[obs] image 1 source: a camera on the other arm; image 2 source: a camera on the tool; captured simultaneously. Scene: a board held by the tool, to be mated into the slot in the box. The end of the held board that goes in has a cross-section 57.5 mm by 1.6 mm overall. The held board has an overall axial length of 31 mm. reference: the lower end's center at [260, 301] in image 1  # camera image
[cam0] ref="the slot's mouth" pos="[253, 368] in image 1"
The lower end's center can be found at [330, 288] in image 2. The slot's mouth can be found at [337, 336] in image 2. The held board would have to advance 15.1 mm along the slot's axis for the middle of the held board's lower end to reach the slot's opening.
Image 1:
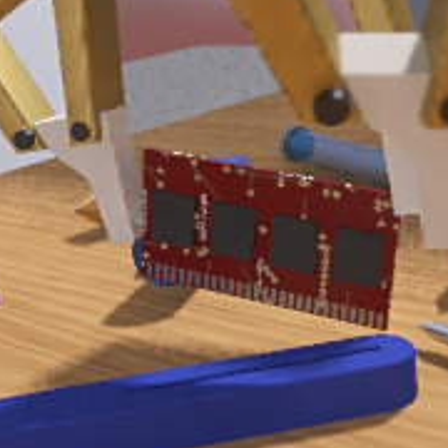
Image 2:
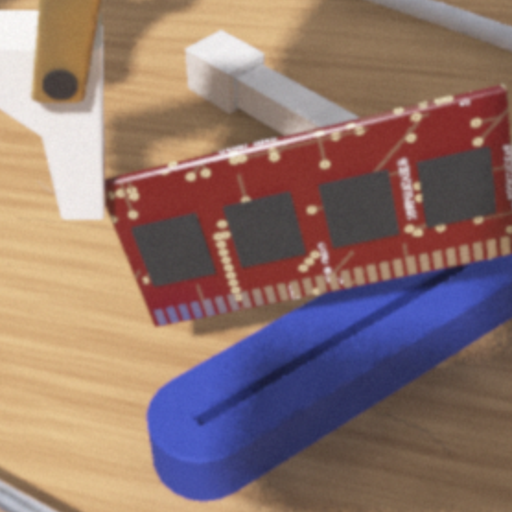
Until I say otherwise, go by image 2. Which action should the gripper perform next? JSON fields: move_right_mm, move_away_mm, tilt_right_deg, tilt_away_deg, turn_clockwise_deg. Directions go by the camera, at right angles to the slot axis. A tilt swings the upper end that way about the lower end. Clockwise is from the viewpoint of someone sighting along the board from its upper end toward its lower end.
{"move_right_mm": 1.6, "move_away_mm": 3.2, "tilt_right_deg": 11, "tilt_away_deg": 0, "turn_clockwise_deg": -31}
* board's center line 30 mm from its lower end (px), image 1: [268, 173]
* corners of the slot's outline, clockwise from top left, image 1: [125, 389], [375, 345], [378, 349], [125, 393]
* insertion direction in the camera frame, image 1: [0.10, 0.96, 0.28]
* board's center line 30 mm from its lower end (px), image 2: [293, 139]
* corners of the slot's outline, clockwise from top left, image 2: [196, 414], [456, 261], [464, 267], [203, 422]
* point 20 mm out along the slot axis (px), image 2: [342, 253]
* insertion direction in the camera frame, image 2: [0.11, 0.76, 0.64]
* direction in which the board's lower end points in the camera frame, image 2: [0.29, 0.76, 0.58]
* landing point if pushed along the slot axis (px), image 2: [327, 350]
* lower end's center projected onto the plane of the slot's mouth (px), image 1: [267, 363]
